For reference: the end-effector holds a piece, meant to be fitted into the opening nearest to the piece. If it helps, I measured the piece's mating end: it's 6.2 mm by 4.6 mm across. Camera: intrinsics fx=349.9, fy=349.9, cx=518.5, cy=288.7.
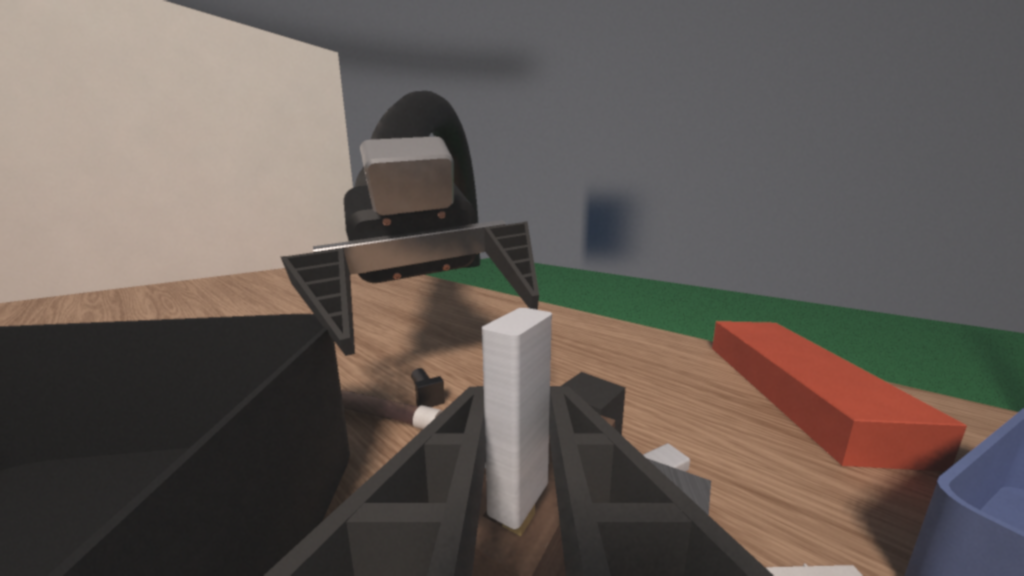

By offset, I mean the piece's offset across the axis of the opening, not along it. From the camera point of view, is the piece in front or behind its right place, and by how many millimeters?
In front, 3.1 mm
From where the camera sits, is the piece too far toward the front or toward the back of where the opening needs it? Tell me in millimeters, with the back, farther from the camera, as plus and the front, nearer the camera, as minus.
-3.1 mm
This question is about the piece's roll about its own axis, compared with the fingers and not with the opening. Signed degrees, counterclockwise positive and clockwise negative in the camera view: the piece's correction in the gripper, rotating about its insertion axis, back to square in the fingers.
30°
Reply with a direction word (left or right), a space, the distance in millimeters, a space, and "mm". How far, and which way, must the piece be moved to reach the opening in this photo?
left 4.1 mm
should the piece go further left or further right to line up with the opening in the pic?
further left
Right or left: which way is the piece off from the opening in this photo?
It's off to the right.
